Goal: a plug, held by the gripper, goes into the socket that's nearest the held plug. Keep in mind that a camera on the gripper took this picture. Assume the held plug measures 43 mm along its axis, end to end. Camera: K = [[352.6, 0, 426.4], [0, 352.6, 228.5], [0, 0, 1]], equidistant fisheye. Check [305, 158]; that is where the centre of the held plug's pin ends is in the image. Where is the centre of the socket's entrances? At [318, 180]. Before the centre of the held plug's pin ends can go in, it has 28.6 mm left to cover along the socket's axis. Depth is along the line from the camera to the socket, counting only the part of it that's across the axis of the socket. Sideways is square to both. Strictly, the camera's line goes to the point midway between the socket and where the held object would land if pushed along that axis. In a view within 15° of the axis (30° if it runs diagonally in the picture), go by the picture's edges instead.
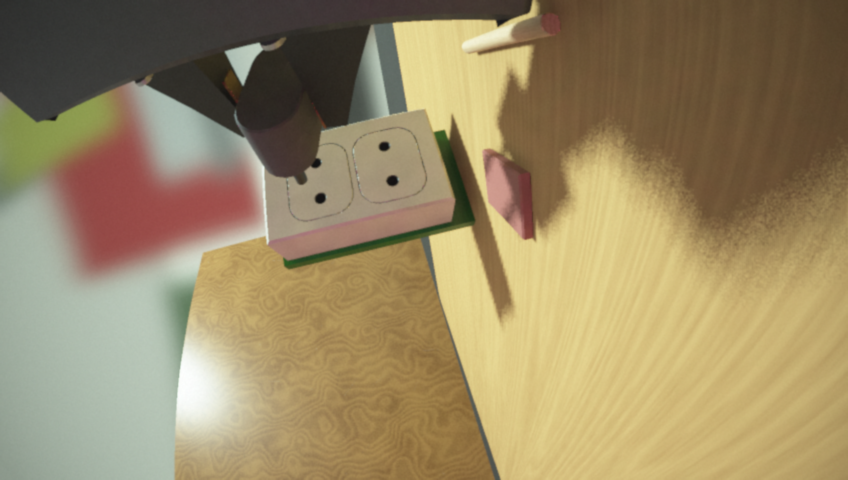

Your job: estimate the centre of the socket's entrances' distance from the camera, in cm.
16.5 cm

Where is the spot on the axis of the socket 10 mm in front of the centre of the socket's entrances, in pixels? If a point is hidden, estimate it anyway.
[312, 169]

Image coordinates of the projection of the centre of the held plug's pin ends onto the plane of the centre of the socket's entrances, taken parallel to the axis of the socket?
[324, 191]

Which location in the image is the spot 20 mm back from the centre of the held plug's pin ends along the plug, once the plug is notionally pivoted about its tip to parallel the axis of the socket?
[288, 128]

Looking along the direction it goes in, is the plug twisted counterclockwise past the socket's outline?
No.

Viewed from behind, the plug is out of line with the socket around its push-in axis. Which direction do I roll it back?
Counterclockwise

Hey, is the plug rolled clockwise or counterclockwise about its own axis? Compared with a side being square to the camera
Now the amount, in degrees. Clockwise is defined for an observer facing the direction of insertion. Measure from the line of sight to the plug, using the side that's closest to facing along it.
28 deg clockwise

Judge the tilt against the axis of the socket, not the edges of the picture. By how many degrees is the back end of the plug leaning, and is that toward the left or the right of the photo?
4°, toward the right.

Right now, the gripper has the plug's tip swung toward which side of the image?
Left

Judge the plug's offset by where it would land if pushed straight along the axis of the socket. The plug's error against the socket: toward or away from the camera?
Toward

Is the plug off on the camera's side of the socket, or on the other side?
the camera's side

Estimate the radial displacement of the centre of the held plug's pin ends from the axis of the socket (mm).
6.8
